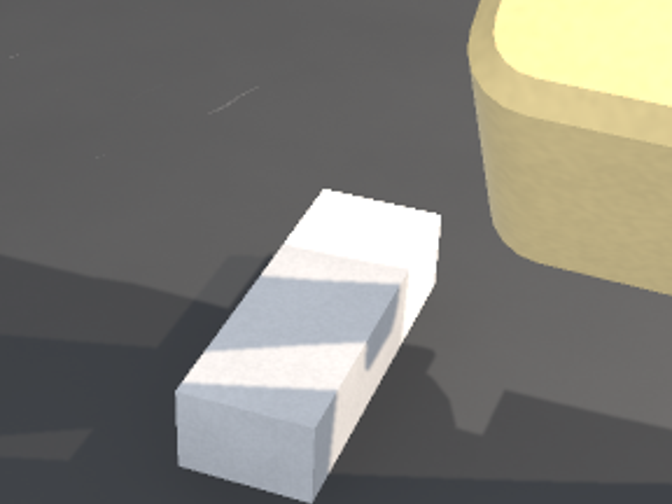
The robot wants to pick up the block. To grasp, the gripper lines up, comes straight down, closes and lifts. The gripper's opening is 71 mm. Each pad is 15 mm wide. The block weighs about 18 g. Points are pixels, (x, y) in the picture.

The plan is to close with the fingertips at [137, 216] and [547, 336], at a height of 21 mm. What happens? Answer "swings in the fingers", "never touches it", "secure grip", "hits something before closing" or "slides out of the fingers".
never touches it
